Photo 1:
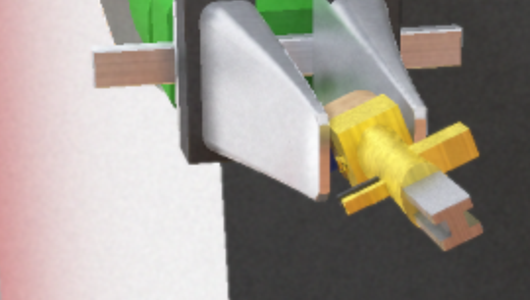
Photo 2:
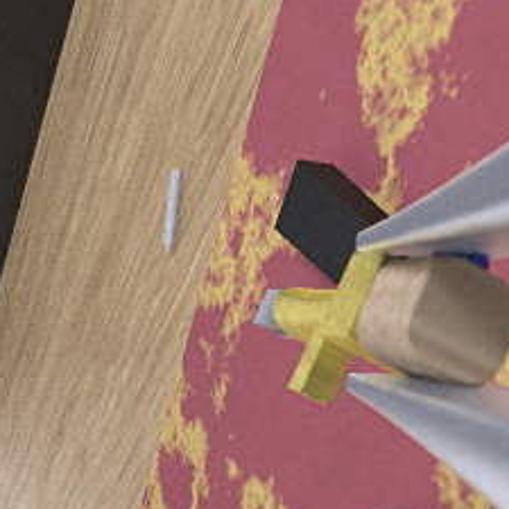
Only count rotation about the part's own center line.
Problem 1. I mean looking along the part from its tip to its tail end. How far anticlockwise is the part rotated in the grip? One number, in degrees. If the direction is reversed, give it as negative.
+22

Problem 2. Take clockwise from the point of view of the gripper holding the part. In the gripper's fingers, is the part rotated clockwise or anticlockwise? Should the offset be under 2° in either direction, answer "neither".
clockwise

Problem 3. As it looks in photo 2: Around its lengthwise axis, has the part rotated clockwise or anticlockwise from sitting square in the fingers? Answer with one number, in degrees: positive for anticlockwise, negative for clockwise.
-22

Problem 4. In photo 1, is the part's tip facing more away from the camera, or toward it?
toward

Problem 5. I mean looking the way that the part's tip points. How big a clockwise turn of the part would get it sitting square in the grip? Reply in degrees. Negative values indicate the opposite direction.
-22

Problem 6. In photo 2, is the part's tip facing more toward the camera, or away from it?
away
